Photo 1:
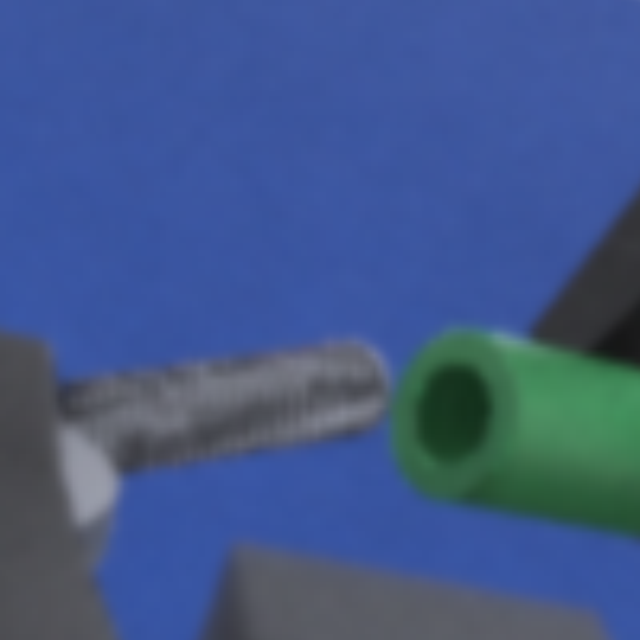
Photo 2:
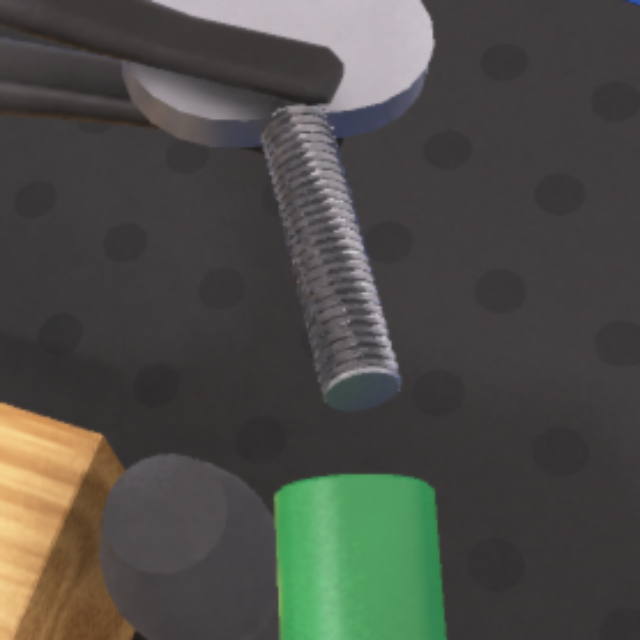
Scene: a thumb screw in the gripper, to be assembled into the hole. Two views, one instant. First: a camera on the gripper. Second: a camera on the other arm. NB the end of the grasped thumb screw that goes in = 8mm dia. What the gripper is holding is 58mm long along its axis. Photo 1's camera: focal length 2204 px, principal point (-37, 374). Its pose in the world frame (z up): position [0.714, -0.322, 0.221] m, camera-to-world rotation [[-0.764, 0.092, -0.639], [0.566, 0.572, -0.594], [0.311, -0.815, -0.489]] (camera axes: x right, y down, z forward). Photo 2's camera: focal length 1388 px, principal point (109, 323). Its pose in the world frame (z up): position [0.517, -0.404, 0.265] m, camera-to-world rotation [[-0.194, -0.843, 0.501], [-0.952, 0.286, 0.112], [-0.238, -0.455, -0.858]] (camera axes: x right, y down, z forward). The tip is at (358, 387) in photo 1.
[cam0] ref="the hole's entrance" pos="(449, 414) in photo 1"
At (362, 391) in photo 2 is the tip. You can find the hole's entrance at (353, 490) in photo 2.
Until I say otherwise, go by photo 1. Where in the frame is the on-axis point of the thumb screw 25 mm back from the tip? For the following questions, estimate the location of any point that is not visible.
(122, 423)
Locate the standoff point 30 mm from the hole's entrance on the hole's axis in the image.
(176, 354)
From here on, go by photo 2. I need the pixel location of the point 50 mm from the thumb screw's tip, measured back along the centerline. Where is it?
(269, 22)
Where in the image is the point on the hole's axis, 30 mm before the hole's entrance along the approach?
(336, 199)
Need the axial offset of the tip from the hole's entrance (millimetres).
9.6 mm
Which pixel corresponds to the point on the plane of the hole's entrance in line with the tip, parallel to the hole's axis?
(368, 490)
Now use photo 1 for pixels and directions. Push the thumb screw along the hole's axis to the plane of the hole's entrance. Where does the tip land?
(440, 406)
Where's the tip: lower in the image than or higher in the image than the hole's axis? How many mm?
higher, 0.5 mm
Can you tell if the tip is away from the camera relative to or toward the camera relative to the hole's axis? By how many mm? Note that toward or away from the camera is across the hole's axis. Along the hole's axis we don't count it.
away, 1.3 mm
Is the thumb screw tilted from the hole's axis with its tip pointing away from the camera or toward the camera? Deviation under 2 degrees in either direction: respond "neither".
away
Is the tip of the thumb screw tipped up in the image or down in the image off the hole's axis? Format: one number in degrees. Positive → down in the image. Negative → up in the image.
-15
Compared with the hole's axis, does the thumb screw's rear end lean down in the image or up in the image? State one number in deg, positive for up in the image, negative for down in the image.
-15
